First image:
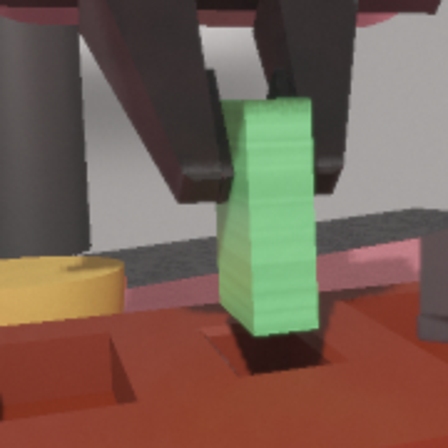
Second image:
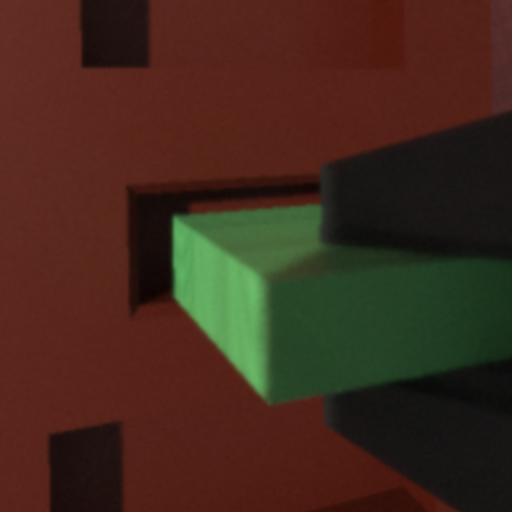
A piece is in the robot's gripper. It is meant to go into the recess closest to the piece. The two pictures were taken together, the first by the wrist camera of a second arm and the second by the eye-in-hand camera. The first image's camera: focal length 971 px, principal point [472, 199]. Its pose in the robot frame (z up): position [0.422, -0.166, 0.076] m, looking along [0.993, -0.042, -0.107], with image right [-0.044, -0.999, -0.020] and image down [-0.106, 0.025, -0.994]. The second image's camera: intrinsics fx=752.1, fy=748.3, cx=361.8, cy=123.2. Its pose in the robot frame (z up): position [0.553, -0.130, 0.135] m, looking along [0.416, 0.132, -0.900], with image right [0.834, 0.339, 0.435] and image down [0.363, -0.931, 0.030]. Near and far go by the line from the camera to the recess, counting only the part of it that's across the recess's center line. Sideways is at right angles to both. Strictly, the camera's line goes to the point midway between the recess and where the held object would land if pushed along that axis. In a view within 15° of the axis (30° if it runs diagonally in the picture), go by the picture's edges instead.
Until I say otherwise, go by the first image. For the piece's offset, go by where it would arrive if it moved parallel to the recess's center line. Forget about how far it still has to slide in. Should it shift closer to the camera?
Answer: Yes

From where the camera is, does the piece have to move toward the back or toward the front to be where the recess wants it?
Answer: front

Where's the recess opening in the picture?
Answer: [268, 343]

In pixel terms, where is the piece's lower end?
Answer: [266, 315]

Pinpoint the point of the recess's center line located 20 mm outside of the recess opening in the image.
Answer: [263, 231]

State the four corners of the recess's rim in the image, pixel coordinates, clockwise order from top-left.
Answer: [207, 328], [287, 319], [339, 360], [246, 373]

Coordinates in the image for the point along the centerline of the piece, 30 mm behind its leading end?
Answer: [259, 145]

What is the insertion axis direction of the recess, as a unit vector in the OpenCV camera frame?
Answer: [0.02, 0.99, 0.11]

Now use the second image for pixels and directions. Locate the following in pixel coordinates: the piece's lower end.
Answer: [280, 245]

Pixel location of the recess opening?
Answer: [261, 240]

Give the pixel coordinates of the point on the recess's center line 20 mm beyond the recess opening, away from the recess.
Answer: [314, 269]

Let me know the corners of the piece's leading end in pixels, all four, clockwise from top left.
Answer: [172, 216], [373, 200], [374, 271], [174, 296]

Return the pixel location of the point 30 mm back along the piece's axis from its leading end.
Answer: [379, 298]

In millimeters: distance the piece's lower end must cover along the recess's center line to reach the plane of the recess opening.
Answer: 4.9 mm

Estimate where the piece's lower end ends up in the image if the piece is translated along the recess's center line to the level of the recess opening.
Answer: [268, 239]

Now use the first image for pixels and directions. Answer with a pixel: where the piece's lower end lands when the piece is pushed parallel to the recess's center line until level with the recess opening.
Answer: [267, 342]
